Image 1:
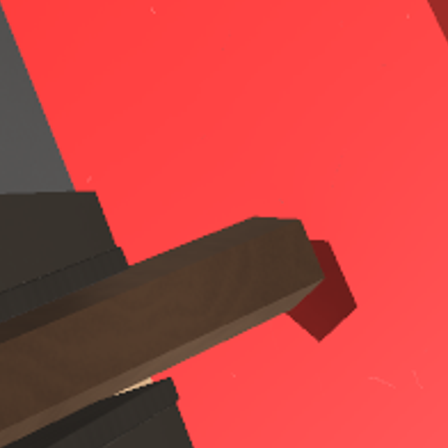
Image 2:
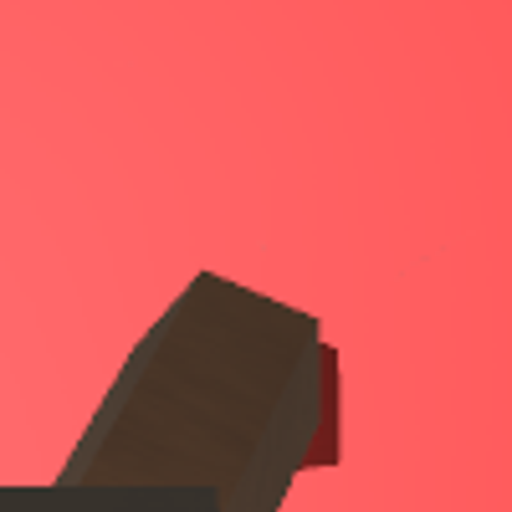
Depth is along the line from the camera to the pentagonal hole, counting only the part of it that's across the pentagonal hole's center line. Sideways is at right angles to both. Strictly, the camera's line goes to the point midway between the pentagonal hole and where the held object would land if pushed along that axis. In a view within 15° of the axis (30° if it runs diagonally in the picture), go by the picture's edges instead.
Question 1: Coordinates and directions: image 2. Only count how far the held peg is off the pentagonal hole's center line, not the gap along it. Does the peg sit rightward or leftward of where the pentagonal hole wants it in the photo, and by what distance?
Leftward, 1.4 mm
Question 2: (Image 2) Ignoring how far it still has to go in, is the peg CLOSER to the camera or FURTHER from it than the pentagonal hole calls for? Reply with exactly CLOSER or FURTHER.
CLOSER
